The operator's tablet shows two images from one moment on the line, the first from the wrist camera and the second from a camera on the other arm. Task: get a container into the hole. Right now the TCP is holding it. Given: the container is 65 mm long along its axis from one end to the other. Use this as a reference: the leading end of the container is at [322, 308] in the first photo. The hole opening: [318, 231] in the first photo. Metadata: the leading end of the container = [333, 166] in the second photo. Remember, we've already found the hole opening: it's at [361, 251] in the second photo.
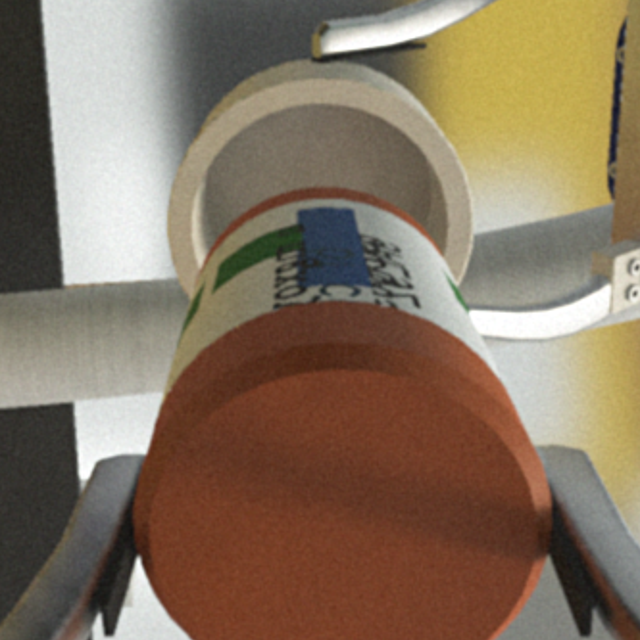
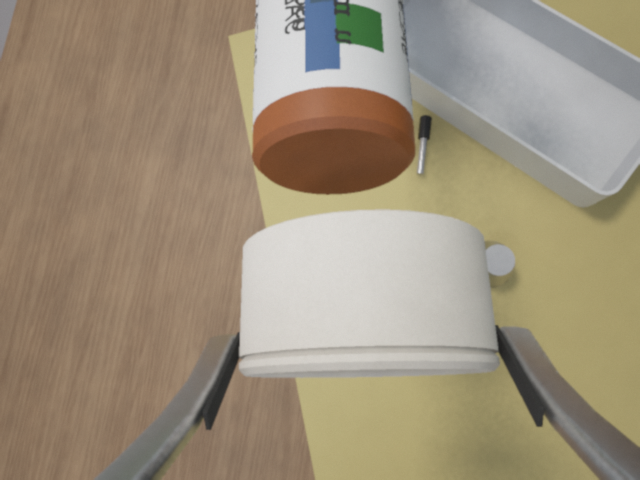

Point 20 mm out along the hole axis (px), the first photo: [320, 265]
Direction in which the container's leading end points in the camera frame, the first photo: [0.05, -0.34, 0.94]
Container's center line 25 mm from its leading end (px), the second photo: [331, 86]
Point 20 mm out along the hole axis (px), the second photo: [358, 179]
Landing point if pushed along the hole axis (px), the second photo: [336, 252]
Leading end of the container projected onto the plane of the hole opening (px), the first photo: [320, 262]
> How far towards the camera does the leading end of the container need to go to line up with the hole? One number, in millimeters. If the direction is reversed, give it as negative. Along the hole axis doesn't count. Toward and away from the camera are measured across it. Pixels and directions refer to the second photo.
+0.1
